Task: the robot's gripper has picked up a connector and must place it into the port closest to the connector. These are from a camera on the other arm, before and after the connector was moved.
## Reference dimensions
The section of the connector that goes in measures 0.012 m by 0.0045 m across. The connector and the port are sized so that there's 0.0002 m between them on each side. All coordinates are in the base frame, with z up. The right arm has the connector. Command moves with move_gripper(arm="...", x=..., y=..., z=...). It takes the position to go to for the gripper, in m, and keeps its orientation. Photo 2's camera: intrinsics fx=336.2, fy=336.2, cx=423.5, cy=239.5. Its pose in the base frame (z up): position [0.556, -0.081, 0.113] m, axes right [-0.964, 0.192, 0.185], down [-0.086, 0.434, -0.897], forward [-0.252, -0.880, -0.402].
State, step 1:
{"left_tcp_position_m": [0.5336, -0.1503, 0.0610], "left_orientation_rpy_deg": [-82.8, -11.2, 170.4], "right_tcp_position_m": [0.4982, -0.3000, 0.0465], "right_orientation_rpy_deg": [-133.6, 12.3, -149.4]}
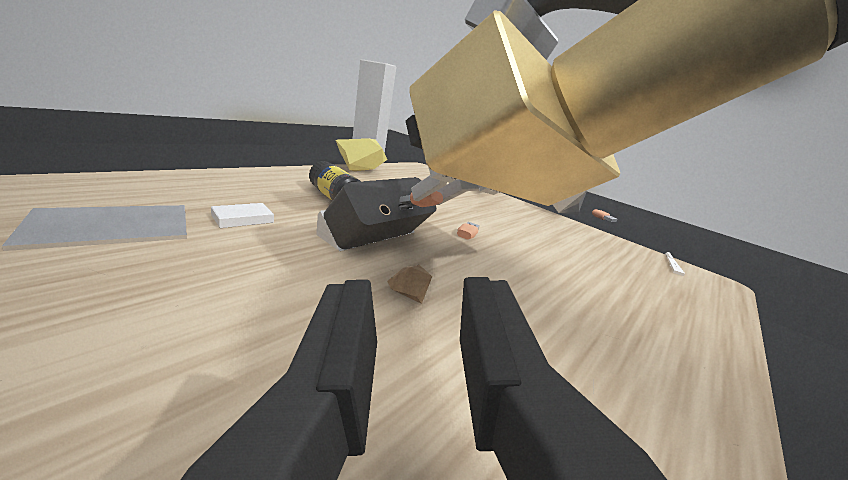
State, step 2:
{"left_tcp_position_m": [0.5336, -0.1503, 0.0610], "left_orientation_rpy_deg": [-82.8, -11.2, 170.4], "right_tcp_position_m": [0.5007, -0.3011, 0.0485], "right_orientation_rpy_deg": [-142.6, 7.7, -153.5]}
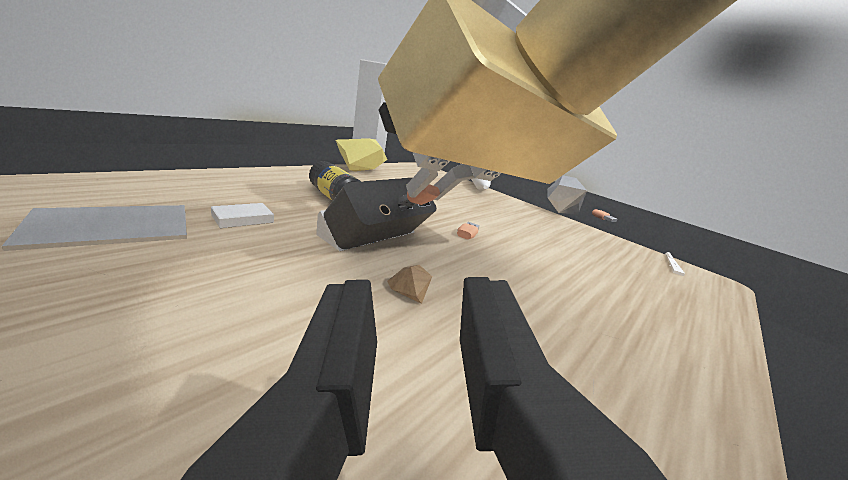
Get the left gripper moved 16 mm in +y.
move_gripper(arm="left", x=0.5336, y=-0.1343, z=0.0610)
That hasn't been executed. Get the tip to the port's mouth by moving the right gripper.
move_gripper(arm="right", x=0.4997, y=-0.3001, z=0.0460)
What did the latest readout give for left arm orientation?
[-82.8, -11.2, 170.4]
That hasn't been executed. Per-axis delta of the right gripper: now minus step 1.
[0.0025, -0.0011, 0.0020]
